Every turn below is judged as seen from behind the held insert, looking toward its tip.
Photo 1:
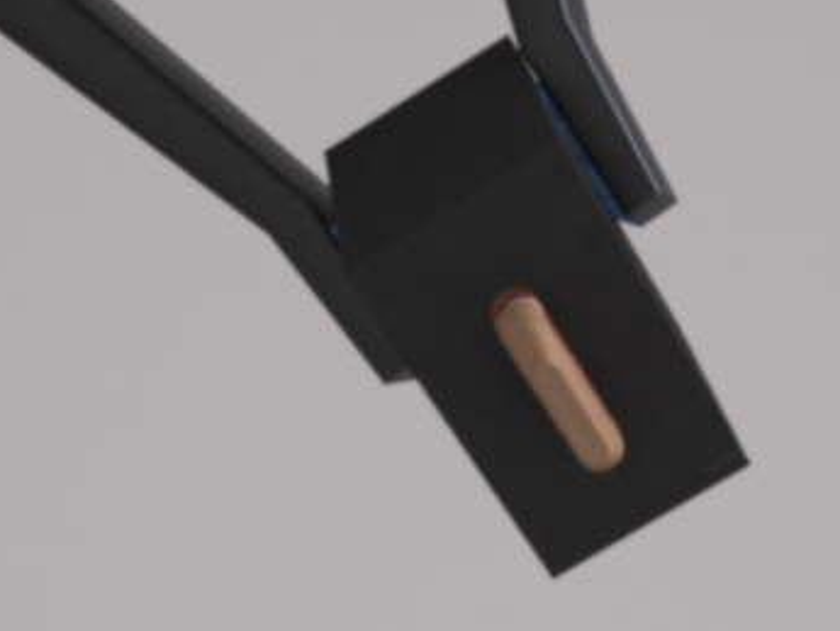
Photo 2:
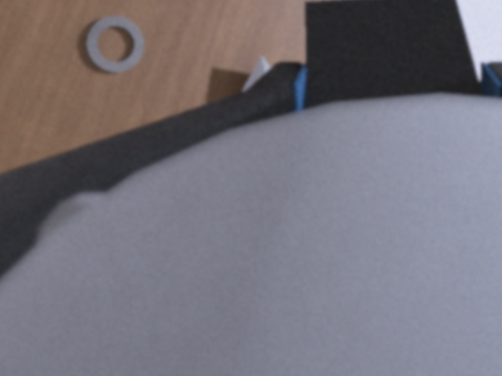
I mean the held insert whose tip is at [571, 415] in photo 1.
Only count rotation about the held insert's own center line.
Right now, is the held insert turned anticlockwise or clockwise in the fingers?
anticlockwise
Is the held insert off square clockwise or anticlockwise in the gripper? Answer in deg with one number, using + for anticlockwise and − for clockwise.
4.3
